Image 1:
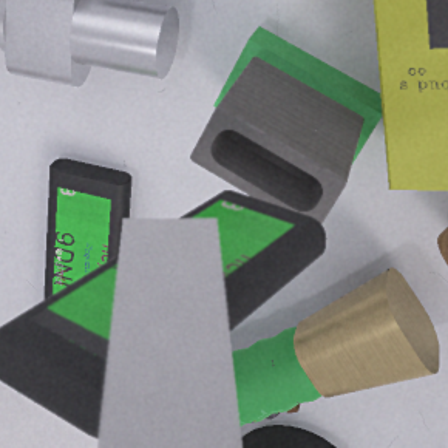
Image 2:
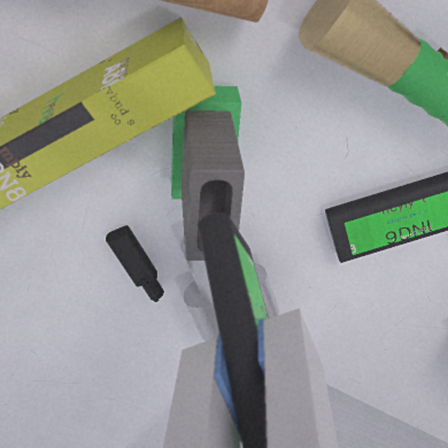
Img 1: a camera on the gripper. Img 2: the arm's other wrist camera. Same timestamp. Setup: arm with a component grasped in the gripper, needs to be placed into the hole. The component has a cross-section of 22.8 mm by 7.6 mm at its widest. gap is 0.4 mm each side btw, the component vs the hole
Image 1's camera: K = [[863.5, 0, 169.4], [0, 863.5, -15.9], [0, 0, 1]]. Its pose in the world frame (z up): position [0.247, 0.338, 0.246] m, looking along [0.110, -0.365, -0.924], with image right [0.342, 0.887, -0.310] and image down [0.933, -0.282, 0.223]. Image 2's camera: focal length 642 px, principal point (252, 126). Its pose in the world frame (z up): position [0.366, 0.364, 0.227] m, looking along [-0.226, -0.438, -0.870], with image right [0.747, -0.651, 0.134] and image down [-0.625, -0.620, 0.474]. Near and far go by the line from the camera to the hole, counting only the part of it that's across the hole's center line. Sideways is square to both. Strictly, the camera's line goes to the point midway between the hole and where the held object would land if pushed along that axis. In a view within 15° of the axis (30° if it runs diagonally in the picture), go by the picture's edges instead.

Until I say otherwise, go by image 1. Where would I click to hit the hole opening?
(265, 170)

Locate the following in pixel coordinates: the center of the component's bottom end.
(271, 221)

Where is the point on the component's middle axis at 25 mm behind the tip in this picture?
(187, 280)

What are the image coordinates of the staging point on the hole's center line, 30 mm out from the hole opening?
(228, 247)

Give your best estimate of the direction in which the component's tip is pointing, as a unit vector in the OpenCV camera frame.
[0.62, -0.17, 0.77]

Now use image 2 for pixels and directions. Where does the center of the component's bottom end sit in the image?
(224, 236)

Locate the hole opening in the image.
(214, 217)

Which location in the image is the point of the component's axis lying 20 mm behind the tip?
(242, 313)

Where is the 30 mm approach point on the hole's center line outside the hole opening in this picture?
(225, 299)

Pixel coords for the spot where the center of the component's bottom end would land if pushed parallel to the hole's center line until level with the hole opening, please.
(219, 202)

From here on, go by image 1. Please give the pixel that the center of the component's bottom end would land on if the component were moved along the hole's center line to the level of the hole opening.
(285, 187)

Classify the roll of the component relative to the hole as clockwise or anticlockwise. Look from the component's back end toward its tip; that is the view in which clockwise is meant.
anticlockwise

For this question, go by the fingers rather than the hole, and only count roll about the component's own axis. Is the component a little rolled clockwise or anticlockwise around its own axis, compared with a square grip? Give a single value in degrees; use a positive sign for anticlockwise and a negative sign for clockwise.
0

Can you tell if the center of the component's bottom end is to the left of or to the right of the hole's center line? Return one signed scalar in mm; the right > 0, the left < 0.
4.8

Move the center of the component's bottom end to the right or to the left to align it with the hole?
left

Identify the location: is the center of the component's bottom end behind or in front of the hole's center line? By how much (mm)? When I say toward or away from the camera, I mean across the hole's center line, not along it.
1.4 mm behind

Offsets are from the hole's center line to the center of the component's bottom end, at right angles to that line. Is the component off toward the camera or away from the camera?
away from the camera

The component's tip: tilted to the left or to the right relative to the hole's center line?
right

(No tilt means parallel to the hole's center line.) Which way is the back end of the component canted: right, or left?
It's canted left.
